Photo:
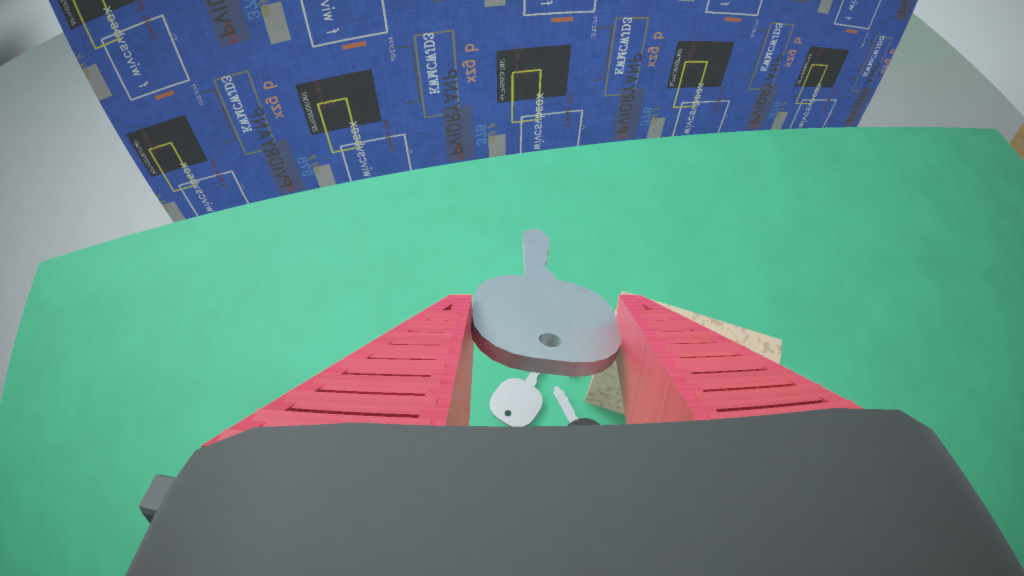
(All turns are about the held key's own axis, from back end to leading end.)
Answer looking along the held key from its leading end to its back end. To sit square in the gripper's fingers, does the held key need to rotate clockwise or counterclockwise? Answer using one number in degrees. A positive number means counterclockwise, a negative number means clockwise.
-8.7

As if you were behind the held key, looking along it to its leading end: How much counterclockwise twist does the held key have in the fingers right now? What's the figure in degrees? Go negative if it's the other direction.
-8.7

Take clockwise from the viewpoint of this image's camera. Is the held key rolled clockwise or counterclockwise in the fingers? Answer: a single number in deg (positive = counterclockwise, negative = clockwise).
-8.7
